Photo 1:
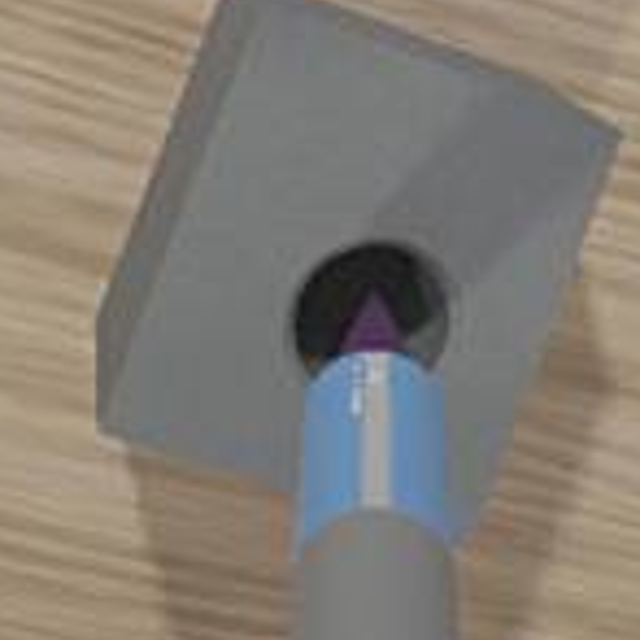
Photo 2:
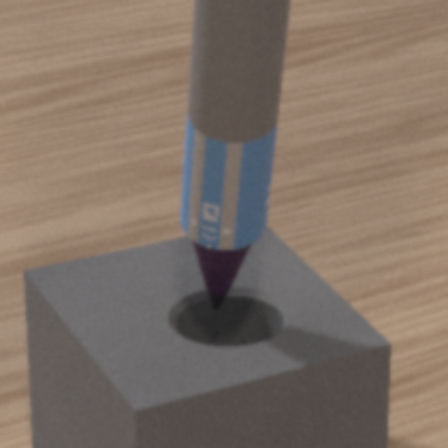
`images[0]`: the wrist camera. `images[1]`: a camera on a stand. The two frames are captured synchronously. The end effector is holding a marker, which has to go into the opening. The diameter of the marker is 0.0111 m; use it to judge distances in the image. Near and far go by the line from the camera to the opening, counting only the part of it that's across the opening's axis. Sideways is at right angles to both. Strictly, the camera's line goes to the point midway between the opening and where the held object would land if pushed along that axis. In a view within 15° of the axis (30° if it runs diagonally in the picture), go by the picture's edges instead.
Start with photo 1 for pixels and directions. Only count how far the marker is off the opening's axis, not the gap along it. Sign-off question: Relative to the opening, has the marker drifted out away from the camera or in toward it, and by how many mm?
In toward the camera, 2.2 mm
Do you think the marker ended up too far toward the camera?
Yes
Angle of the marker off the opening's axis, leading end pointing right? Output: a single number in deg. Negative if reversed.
+16
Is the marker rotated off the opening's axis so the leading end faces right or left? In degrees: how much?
16° right
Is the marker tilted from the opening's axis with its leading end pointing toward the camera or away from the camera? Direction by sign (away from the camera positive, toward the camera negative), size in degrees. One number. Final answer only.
-8
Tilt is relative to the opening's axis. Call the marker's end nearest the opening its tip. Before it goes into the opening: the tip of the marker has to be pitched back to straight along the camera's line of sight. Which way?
Away from the lens
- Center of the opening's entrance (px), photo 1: (373, 327)
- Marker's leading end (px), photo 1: (374, 299)
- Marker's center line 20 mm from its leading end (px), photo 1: (374, 439)
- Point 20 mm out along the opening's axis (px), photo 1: (418, 407)
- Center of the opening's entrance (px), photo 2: (230, 315)
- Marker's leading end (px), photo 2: (216, 307)
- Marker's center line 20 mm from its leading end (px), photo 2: (225, 200)
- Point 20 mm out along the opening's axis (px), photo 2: (229, 181)
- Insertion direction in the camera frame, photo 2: [-0.08, 0.91, 0.40]
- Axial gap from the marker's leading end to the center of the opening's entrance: 0.3 mm
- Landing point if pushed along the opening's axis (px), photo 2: (216, 309)
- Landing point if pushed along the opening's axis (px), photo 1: (373, 298)
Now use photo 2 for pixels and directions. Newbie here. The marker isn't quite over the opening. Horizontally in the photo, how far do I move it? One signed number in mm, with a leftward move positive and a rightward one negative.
-1.8 mm
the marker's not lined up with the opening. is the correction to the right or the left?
to the right
